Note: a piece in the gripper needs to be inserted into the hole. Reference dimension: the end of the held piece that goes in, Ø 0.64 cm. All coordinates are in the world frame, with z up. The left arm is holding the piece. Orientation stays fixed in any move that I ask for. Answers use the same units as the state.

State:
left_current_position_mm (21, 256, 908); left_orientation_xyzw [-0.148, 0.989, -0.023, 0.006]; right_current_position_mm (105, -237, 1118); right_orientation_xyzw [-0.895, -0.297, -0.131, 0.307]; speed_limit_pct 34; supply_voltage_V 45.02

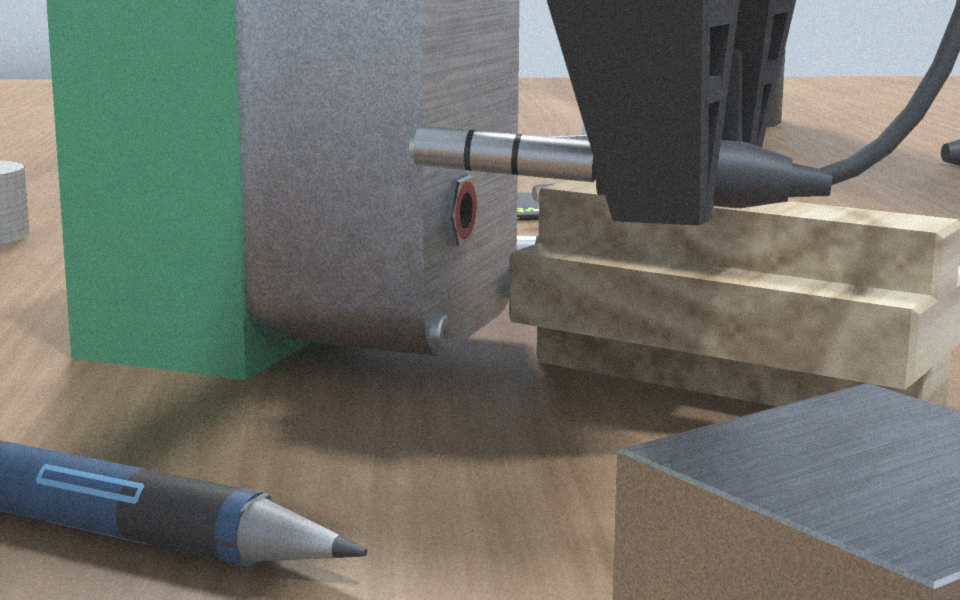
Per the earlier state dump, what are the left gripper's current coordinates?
(21, 256, 908)

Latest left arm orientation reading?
[-0.148, 0.989, -0.023, 0.006]
